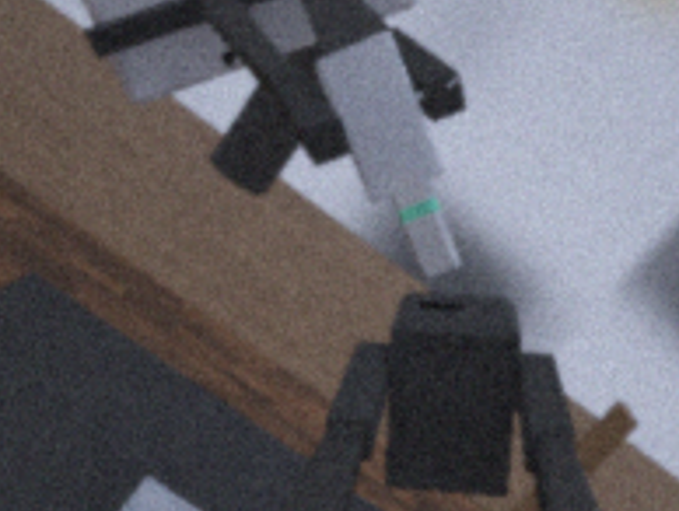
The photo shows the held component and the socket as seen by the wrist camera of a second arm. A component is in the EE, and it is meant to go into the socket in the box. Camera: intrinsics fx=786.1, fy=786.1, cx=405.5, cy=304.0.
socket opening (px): [440, 305]
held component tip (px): [442, 272]
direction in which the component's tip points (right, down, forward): [0.37, 0.93, 0.06]
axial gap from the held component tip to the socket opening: 0.8 cm
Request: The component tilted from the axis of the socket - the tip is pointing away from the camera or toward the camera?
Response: toward
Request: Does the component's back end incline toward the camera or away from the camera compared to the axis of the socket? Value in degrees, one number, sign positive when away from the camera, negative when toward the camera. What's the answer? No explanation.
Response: +11
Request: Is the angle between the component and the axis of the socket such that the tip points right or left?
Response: right
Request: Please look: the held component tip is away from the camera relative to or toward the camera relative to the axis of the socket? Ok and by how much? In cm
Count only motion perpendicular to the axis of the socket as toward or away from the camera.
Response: Unclear from this view: somewhere between 1.1 cm toward and 0.0 cm. I'd look again from closer, or from another side.
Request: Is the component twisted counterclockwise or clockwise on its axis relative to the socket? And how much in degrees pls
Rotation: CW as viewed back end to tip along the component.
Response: Unclear from this view: somewhere between 31 degrees clockwise and 8 degrees counterclockwise. I'd look again from closer, or from another side.
